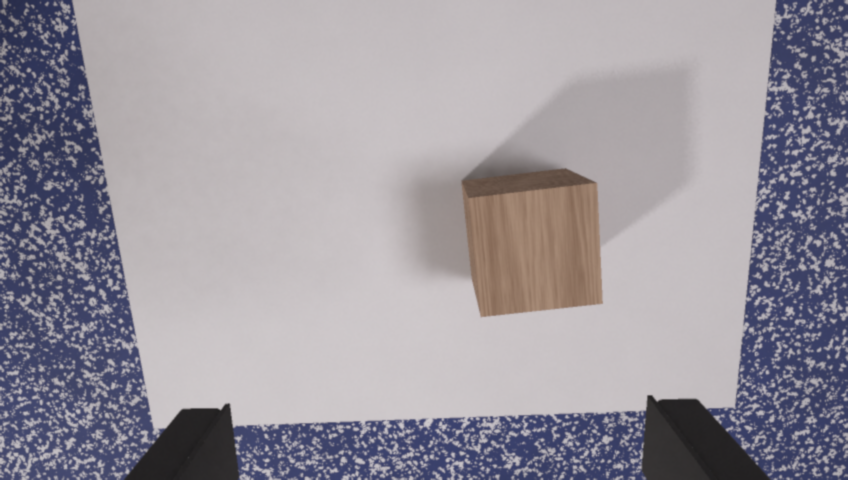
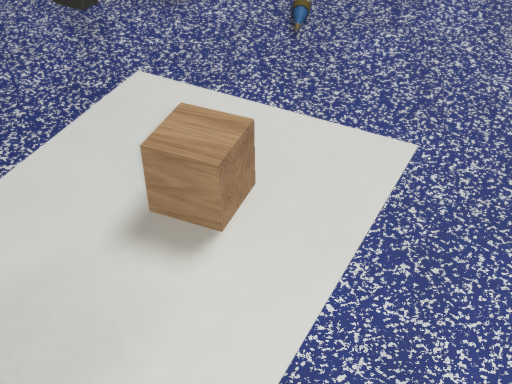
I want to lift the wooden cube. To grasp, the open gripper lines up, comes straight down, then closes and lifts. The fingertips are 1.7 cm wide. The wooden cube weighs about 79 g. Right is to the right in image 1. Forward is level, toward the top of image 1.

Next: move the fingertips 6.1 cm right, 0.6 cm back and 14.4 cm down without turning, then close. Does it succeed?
No

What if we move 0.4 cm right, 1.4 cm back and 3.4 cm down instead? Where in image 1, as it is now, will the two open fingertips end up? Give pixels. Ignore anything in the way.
[299, 409] and [604, 403]

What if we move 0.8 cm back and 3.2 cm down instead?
[280, 394] and [593, 388]

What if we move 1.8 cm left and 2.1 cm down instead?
[188, 387] and [531, 380]

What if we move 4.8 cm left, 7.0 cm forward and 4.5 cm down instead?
[83, 86] and [408, 76]

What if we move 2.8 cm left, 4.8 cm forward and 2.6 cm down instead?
[134, 180] and [496, 171]
